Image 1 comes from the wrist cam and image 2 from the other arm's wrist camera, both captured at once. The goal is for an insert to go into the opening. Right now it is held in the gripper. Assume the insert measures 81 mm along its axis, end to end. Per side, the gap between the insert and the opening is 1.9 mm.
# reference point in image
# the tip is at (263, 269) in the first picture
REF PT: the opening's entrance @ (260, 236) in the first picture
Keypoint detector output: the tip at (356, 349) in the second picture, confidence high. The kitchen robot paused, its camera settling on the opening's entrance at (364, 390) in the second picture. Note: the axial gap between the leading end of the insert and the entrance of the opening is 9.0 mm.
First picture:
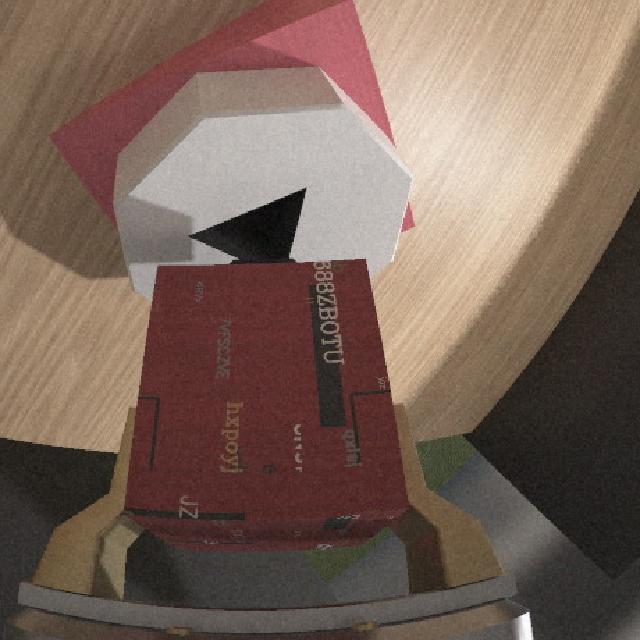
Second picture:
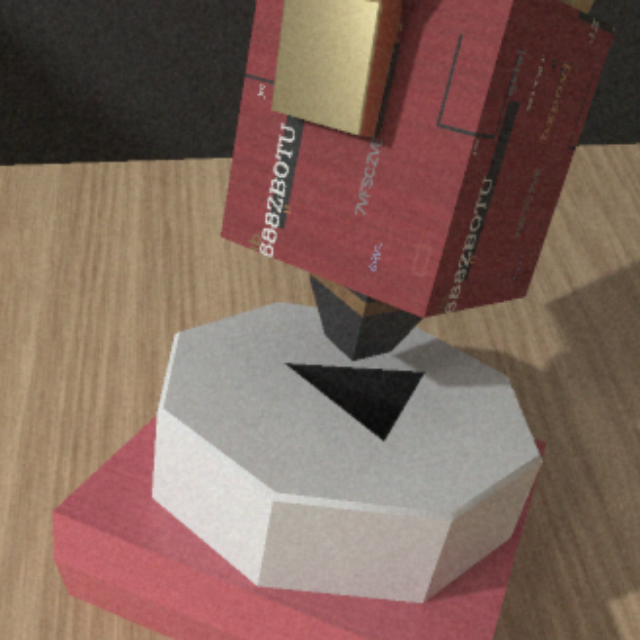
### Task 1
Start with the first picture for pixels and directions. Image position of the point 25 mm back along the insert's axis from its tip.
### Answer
(264, 338)
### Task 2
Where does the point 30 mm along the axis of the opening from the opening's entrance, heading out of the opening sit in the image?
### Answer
(278, 309)
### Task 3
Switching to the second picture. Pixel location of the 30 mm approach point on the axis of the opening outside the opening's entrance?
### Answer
(390, 282)
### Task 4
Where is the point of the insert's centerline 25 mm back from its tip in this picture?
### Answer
(380, 252)
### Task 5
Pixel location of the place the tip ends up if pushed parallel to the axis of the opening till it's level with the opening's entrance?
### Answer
(349, 379)
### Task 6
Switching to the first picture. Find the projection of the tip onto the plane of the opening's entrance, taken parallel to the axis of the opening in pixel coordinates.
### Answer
(258, 249)
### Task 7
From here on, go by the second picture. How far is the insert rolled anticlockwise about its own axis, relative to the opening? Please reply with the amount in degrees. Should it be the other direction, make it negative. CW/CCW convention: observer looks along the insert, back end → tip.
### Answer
-19.0
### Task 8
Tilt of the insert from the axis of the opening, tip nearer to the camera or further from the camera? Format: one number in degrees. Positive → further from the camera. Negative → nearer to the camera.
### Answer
-10.0
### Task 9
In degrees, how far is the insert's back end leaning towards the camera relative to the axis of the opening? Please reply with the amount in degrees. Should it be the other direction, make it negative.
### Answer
-10.0
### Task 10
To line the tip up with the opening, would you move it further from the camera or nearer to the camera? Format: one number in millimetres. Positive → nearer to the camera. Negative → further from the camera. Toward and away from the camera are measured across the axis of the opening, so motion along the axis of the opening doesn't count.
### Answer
4
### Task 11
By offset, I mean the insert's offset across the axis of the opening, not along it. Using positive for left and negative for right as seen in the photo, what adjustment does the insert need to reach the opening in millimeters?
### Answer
-4 mm
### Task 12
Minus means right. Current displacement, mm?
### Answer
4 mm
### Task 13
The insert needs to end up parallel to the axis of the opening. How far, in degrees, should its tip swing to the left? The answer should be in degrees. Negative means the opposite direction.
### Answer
-1.0
